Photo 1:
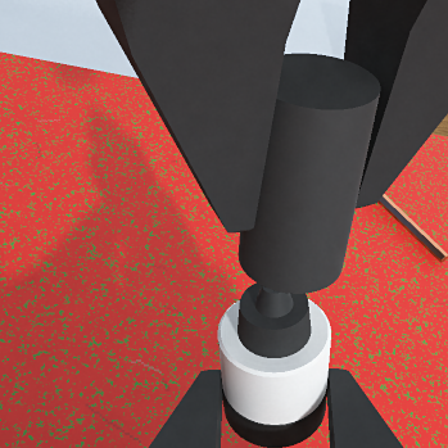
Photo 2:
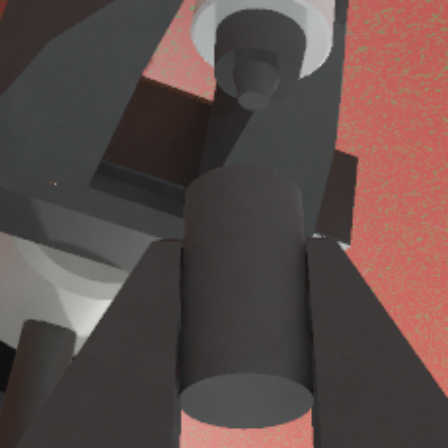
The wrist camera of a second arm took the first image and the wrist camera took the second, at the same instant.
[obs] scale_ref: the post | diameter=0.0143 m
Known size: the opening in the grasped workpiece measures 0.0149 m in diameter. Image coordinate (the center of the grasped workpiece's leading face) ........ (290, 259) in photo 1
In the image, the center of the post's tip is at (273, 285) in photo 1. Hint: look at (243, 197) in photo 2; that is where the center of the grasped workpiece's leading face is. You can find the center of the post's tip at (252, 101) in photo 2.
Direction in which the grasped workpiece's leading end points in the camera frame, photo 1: [-0.09, 0.76, 0.65]
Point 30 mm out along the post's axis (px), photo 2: (229, 283)
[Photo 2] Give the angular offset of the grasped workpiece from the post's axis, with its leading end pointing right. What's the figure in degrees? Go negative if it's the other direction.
-7
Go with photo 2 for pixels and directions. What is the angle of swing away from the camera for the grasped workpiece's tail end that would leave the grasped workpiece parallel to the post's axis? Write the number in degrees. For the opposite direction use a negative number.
1
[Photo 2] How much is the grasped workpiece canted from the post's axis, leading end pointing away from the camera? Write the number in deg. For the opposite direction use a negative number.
1
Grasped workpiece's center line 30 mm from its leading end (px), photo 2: (245, 397)
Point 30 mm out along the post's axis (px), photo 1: (272, 143)
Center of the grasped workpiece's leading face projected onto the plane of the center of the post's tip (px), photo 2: (251, 129)
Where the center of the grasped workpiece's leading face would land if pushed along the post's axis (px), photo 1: (289, 311)
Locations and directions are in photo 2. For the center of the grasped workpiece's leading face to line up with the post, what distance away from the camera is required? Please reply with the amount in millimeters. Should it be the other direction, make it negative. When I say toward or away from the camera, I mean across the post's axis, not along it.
-6.9
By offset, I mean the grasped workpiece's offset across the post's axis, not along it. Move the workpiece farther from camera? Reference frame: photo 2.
No
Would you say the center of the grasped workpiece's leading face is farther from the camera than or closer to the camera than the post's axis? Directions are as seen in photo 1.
Closer
